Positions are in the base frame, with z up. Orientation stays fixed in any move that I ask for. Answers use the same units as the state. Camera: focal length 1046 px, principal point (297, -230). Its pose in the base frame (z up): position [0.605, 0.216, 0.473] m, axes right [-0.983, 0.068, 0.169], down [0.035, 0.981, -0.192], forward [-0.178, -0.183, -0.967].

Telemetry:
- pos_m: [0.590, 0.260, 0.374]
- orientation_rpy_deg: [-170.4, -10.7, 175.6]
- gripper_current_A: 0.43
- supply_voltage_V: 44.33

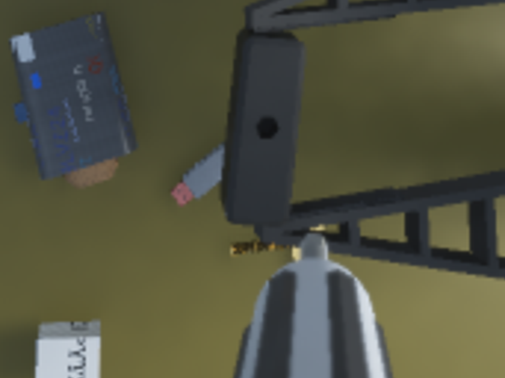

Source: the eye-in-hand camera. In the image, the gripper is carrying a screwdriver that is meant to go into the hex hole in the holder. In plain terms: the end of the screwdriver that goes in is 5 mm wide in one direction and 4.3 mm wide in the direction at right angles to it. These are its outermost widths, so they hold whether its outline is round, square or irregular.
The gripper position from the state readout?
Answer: [0.590, 0.260, 0.374]

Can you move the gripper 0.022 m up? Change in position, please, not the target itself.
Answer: [0.000, 0.000, 0.022]
